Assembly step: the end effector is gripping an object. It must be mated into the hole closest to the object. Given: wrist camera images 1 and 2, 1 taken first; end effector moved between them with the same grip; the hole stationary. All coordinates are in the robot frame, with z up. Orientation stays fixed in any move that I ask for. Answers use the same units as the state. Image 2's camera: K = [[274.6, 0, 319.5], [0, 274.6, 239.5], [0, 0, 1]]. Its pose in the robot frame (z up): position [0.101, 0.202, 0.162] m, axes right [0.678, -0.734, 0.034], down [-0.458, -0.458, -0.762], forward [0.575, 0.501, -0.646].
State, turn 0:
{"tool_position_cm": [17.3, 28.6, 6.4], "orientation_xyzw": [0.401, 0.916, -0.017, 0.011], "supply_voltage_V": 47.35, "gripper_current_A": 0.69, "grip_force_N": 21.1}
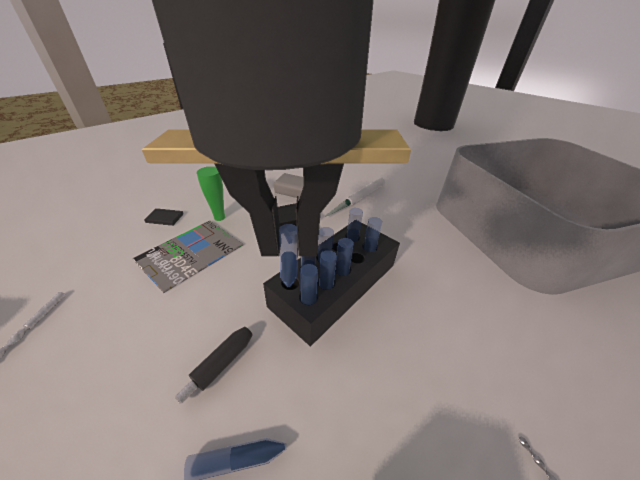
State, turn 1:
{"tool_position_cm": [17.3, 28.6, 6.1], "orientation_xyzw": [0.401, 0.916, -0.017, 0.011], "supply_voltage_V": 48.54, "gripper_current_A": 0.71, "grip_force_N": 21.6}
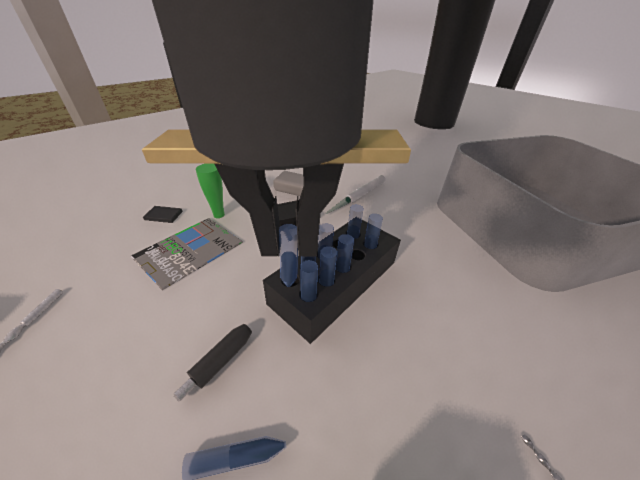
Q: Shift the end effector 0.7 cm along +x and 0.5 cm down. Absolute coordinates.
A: [18.0, 28.6, 5.6]
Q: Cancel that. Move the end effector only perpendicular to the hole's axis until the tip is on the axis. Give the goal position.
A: [18.0, 29.2, 6.1]
